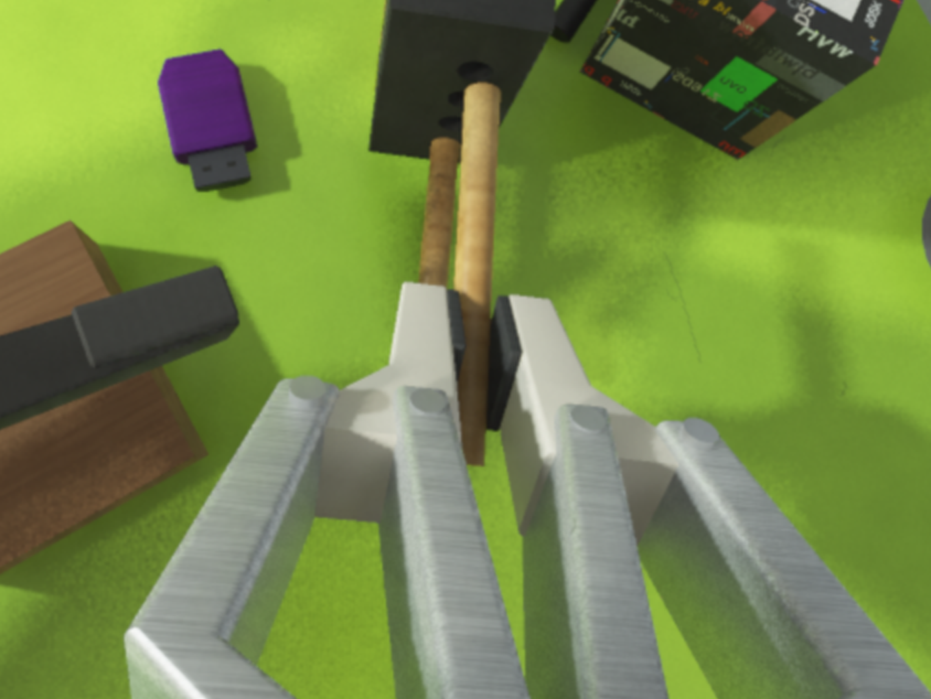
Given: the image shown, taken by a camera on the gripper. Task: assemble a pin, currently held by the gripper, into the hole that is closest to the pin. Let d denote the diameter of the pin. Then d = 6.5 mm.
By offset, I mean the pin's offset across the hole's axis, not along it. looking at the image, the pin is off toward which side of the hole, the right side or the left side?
the right side
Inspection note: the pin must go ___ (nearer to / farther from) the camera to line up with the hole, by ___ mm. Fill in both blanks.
Nearer to, 3 mm
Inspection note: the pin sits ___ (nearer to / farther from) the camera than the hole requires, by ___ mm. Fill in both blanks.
Farther from, 3 mm
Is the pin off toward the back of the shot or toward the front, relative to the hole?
Toward the back
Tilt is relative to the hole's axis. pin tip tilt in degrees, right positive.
-2
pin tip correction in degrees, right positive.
2
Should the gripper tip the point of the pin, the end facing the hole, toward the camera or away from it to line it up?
Toward the camera
